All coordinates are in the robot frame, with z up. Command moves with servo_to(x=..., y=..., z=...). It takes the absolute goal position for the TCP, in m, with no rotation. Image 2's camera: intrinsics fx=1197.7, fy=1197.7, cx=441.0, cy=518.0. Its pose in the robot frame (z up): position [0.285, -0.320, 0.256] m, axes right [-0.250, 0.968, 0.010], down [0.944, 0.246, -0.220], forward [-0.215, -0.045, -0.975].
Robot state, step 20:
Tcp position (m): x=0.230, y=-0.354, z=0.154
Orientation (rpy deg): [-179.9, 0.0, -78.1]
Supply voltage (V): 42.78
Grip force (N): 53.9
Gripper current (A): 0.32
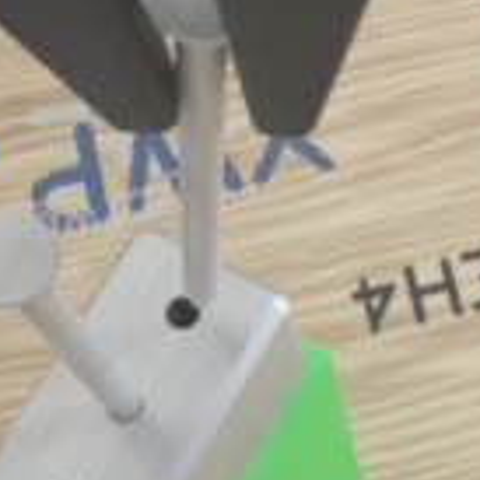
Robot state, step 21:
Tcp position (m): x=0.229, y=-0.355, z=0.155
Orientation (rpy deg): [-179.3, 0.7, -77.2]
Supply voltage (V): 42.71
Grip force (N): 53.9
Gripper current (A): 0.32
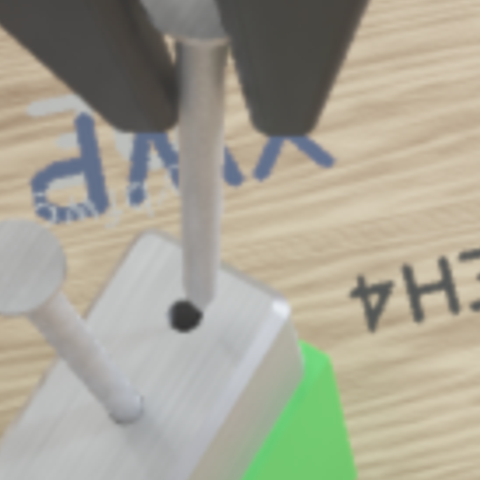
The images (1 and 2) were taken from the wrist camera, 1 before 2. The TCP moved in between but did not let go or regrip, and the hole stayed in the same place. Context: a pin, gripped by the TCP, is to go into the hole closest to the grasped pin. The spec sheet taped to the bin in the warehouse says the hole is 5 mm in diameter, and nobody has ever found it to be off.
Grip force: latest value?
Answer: 53.9 N
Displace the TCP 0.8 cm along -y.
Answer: servo_to(x=0.229, y=-0.363, z=0.155)
